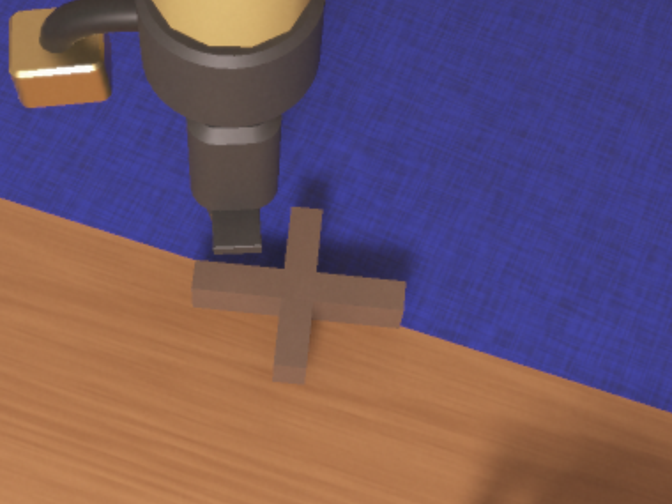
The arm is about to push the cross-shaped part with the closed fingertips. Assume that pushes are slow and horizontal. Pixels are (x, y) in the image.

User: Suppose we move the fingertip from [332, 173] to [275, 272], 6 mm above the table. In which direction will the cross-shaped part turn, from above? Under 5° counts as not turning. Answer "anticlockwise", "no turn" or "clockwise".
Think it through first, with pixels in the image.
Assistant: In the image, it goes mostly down.
The center of mass is at [297, 294].
The push's line passes left of the center of mass.
Pushing down, left of the center of mass, turns it counterclockwise.
Answer: anticlockwise
